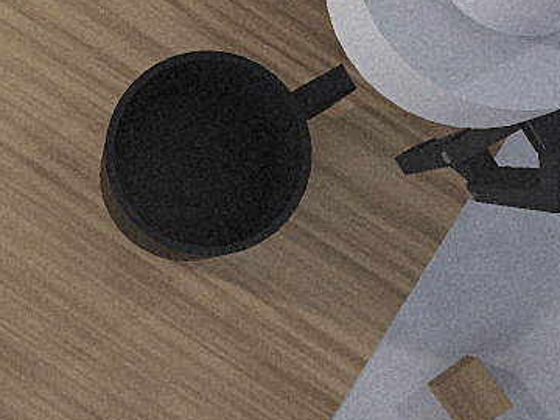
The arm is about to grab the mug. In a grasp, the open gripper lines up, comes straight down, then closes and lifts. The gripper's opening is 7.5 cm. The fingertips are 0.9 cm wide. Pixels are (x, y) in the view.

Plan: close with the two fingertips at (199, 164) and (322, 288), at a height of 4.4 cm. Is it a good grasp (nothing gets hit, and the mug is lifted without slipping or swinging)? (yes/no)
yes
